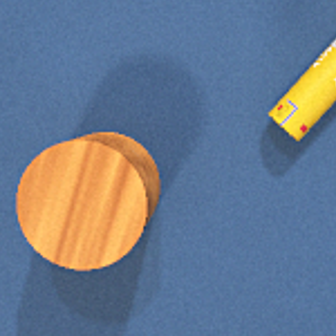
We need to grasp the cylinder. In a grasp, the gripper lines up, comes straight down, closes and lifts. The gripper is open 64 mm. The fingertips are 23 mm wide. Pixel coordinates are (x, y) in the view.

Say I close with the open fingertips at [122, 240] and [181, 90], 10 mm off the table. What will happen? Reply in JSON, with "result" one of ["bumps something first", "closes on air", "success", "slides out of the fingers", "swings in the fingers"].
{"result": "bumps something first"}
